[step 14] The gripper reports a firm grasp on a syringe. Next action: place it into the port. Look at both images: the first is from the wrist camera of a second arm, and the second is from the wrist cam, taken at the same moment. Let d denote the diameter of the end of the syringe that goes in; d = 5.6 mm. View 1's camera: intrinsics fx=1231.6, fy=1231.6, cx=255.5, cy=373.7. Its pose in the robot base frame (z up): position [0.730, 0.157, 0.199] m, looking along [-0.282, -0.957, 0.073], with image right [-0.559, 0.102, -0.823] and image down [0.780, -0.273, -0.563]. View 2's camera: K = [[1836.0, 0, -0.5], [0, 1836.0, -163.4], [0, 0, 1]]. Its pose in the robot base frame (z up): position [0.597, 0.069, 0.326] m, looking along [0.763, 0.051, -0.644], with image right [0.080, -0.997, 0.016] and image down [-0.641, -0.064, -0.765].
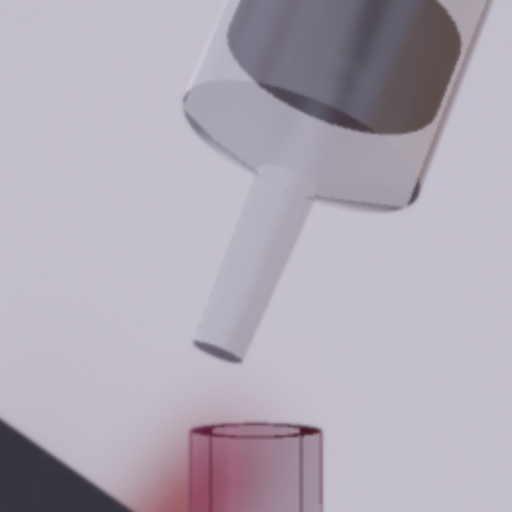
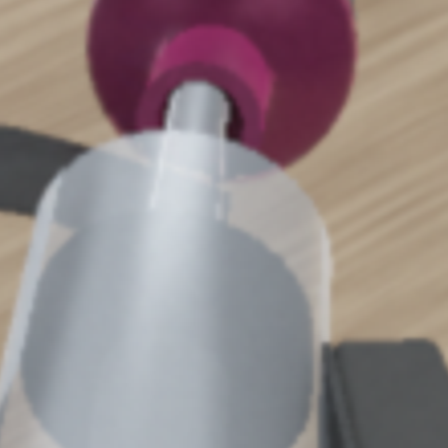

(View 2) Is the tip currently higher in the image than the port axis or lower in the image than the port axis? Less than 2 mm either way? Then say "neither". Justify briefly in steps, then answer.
Tip at (198, 104), port at (199, 124)
Gap along the axis ≈ 6.6 mm
Pushed straight in, it lands at (203, 87)
Its miss has a component of 36.5 px toward the top of the picture
Scale that way ≈ 11.28 px/mm
Offset = 36.5 / 11.28 = 3.2 mm
Answer: Higher

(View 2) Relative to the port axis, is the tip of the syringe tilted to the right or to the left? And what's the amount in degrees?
0°

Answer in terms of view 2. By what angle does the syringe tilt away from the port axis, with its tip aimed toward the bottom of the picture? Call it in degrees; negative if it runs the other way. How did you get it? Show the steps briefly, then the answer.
Tip at (198, 104)
30 mm back along its center line: (168, 352)
If it were straight, that would be at (170, 204)
The difference has a component of 158.1 px toward the bottom of the picture
At about 14.27 px/mm, that's 158.1 / 14.27 = 11.1 mm
Its rear end leans asin(11.1 / 30) = 22° that way, so its tip points toward the top of the picture
Answer: -22
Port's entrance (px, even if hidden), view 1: (255, 430)
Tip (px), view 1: (217, 352)
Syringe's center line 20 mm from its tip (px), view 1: (302, 144)
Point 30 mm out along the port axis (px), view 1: (255, 88)
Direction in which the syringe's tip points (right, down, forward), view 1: [-0.37, 0.91, -0.20]
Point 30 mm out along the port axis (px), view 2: (173, 223)
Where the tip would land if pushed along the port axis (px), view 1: (216, 430)

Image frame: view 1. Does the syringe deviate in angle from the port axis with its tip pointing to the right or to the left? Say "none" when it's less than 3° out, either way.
Left

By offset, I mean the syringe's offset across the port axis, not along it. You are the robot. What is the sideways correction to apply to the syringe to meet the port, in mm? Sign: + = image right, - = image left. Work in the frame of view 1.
+3.2 mm

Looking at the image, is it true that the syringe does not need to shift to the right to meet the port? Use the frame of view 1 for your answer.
No

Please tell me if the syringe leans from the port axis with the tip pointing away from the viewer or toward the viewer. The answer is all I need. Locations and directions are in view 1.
Toward

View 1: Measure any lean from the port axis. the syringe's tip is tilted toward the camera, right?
yes
